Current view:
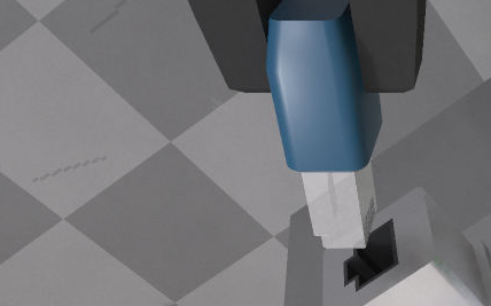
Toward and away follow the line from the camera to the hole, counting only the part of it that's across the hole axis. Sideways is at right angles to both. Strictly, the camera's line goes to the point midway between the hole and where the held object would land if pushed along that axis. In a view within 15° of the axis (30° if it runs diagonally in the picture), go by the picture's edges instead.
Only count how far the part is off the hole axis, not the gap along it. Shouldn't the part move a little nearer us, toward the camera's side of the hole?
Yes
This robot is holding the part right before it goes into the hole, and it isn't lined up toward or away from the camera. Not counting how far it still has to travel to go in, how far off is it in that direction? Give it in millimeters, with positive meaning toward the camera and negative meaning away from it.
-1.4 mm
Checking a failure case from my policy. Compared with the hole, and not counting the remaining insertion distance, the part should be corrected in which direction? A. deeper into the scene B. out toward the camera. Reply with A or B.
B
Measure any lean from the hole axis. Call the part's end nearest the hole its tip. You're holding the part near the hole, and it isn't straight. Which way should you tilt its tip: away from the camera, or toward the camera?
toward
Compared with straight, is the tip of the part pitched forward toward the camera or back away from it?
The tip is pitched back away from the camera.
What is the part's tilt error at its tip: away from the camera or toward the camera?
The tip is off by 13° away from the camera.
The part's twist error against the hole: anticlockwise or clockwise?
The twist error is clockwise.
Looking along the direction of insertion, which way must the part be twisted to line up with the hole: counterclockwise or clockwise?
counterclockwise
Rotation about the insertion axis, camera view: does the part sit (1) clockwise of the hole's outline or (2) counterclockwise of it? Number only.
1
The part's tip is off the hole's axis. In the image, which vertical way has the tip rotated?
Down
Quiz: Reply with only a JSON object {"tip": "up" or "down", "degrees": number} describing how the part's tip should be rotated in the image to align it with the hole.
{"tip": "up", "degrees": 29}
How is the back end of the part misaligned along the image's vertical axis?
Tilted up
